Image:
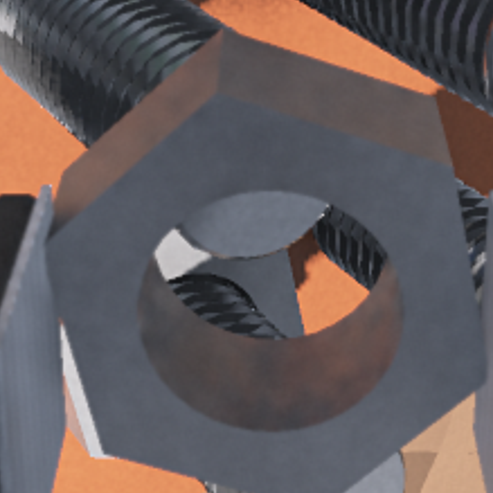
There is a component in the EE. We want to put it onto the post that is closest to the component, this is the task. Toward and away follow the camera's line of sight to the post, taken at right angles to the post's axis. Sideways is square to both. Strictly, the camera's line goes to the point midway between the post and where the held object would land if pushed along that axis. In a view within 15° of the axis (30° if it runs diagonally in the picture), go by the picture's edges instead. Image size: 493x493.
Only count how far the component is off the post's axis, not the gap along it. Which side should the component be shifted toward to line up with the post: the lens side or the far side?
the far side
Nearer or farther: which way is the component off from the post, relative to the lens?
Nearer
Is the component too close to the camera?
Yes.
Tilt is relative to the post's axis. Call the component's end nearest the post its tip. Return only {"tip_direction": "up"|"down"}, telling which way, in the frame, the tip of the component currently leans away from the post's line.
{"tip_direction": "up"}
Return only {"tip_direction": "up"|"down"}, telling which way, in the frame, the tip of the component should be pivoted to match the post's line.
{"tip_direction": "down"}
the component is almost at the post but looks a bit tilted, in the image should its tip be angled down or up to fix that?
its tip should be angled down.
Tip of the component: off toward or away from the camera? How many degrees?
Away, 19.6°
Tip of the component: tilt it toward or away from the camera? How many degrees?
Toward, 19.6°
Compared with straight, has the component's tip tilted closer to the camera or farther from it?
Farther from the camera.
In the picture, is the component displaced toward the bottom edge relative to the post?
Yes
